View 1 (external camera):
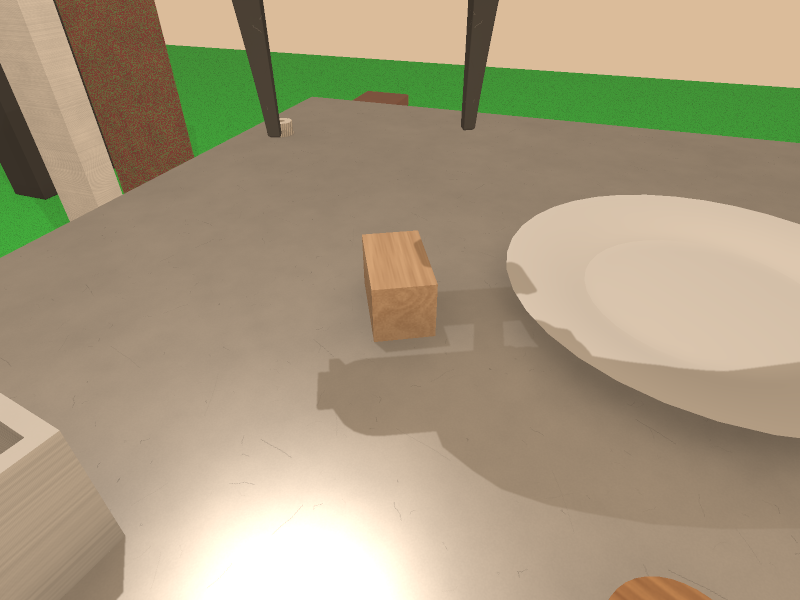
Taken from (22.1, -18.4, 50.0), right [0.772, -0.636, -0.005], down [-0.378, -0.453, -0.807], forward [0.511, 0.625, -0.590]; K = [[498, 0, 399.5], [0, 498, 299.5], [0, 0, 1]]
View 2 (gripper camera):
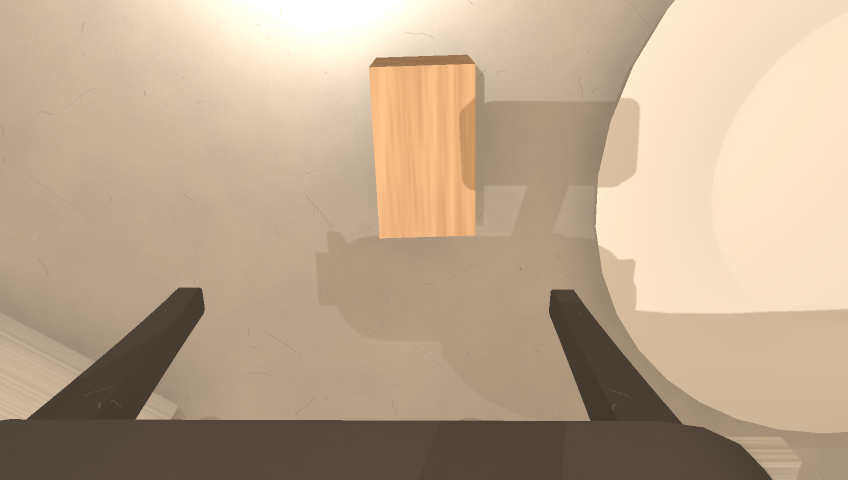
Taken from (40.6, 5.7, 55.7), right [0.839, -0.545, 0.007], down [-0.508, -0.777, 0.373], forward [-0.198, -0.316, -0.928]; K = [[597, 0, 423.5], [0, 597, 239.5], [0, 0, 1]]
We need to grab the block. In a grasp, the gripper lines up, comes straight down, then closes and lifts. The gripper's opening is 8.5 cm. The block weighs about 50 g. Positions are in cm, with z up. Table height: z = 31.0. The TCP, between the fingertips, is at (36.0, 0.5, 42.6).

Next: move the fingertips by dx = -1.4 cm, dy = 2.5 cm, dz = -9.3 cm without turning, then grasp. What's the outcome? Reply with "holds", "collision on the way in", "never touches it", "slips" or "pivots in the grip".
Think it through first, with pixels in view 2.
Open fingertips: (213, 155) and (436, 156)
Their height above the table: 2.3 cm
Way in: a finger hits the block at (437, 173).
Answer: collision on the way in

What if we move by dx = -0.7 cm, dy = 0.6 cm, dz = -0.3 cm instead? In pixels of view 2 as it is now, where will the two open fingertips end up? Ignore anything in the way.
(172, 287) and (512, 289)

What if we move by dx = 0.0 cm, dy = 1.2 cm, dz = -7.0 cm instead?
(247, 178) and (492, 180)

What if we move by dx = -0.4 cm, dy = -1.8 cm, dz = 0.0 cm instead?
(238, 357) and (570, 358)

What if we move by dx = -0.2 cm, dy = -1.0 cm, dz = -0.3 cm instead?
(227, 326) and (558, 328)

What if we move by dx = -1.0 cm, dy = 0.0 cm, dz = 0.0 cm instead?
(172, 319) and (513, 320)
